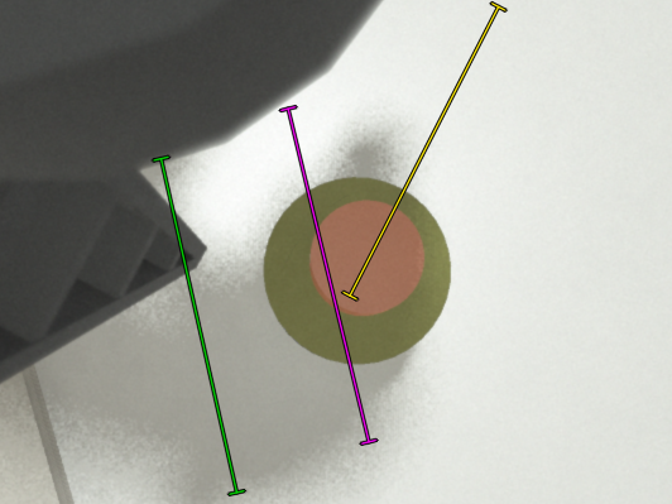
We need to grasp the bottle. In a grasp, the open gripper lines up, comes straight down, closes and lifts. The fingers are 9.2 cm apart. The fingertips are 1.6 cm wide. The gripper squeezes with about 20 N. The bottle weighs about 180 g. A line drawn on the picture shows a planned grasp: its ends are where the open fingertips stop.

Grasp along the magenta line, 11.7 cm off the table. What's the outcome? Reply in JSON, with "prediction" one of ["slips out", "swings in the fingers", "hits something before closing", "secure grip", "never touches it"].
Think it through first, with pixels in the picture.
Open fingertips: [288, 108] and [368, 441]
Way in: clear.
The fingers overlap it by 2.1 cm from their tips.
Width at the pads: 2.7 cm
Once gripped, the pads press on it about 5° from head-on.
Weight: about 180 g
Center of mass: [350, 278], 0.8 cm horizontally from the middle of where it's gripped
The pads can hold that.
Answer: {"prediction": "secure grip"}
